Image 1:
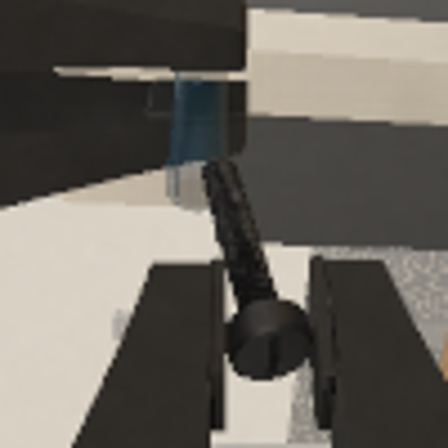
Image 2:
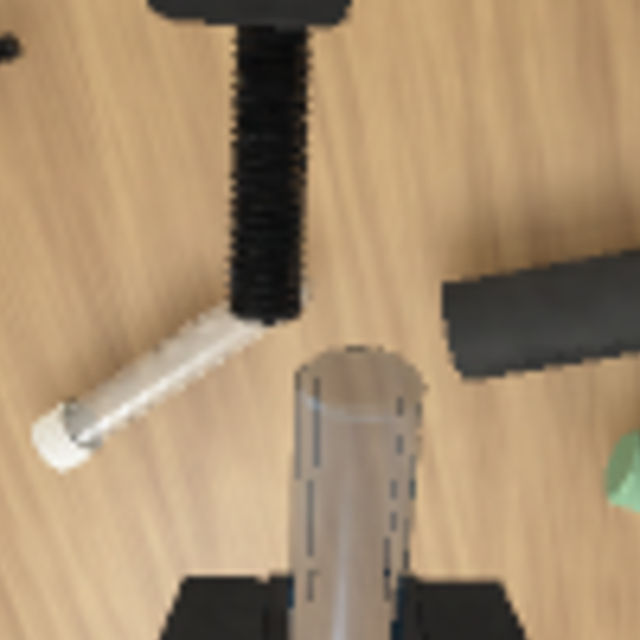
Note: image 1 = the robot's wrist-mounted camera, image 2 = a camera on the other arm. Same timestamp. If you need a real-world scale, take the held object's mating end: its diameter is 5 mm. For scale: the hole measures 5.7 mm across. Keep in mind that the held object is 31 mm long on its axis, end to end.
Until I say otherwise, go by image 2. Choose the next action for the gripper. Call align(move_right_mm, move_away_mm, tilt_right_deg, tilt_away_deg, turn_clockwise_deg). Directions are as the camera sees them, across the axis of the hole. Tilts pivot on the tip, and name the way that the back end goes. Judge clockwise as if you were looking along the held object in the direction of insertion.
align(6.2, -3.1, -1, -11, 0)
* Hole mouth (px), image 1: [197, 191]
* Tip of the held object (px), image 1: [218, 170]
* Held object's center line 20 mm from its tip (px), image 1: [251, 281]
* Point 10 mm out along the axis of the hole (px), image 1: [195, 243]
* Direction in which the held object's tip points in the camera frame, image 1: [-0.27, -0.62, 0.74]
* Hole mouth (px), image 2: [359, 378]
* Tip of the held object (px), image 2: [265, 312]
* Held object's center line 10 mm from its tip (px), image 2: [269, 159]
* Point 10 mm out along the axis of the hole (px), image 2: [367, 240]
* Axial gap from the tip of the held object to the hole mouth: 2.8 mm
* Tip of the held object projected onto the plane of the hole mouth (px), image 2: [264, 348]
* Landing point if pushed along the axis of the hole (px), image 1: [219, 157]
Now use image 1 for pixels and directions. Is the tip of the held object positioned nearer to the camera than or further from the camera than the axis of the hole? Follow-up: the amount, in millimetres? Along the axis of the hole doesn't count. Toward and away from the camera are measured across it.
Nearer, 6.3 mm
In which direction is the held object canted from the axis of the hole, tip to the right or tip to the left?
Left
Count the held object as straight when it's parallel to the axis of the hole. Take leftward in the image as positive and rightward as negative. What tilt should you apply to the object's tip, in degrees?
-11°
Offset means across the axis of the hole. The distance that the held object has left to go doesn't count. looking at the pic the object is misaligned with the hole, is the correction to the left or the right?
to the left
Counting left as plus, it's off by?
-2.9 mm
